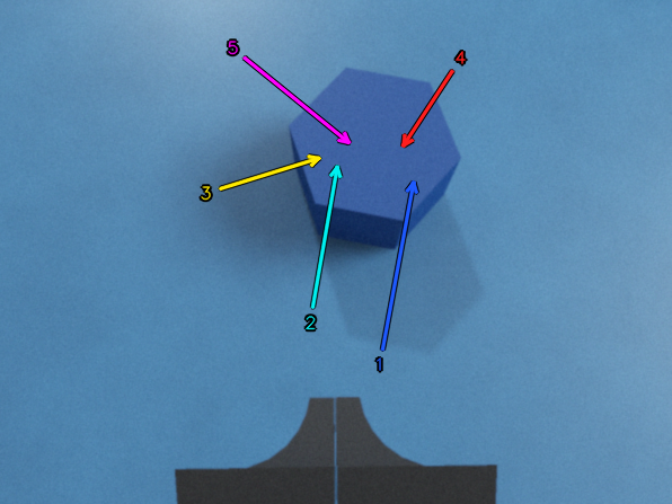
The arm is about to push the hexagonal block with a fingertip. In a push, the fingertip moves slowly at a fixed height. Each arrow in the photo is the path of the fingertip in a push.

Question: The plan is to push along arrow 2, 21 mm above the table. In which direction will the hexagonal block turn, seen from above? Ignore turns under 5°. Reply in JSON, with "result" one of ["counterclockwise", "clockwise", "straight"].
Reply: {"result": "clockwise"}
